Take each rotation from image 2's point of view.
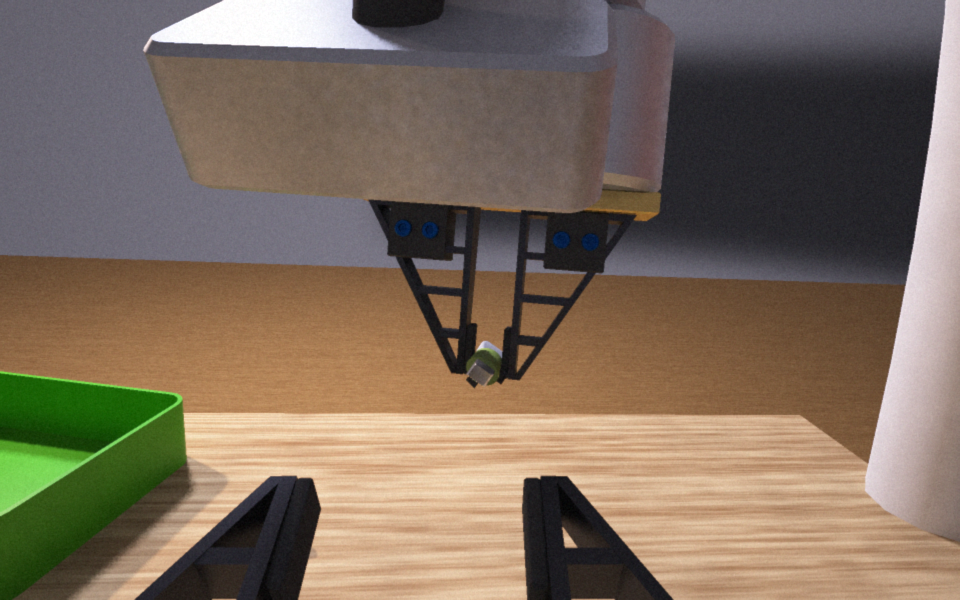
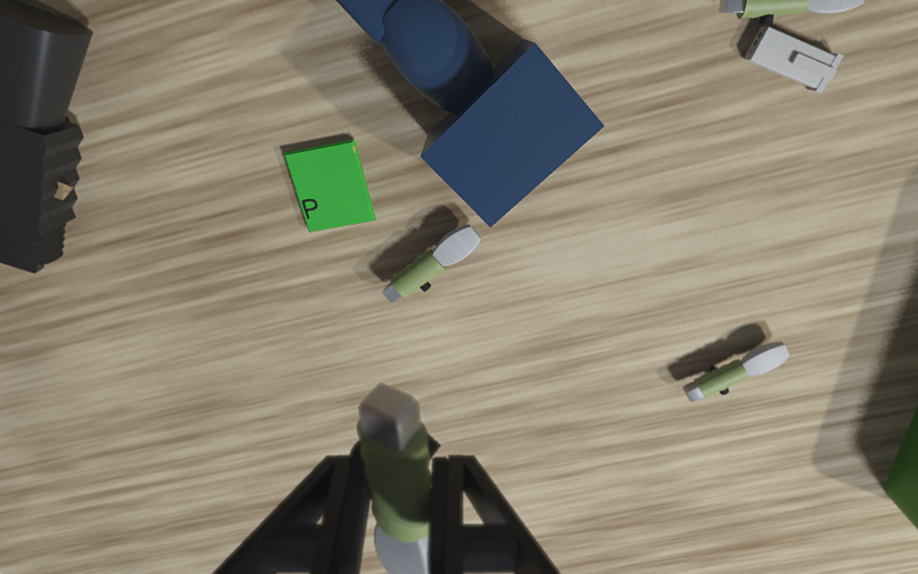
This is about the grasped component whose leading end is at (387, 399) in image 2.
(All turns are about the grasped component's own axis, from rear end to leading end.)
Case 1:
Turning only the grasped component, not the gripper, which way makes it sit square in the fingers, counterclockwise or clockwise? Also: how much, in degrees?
30° counterclockwise
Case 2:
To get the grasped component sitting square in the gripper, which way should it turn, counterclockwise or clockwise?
counterclockwise
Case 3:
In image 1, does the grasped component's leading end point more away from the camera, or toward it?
toward
